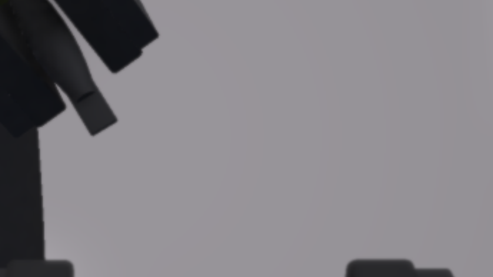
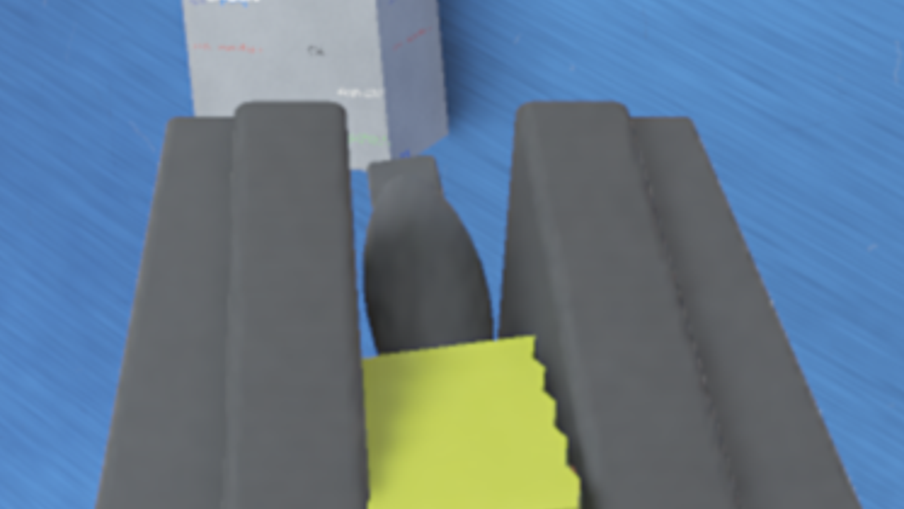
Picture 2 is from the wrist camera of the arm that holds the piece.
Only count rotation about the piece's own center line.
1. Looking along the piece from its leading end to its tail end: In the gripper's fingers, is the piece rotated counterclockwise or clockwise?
clockwise

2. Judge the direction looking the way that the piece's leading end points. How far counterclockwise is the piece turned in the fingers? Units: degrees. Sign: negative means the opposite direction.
+8

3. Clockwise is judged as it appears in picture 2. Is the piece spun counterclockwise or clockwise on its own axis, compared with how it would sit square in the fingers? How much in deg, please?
counterclockwise, 8°

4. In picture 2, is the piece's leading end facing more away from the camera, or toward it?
away
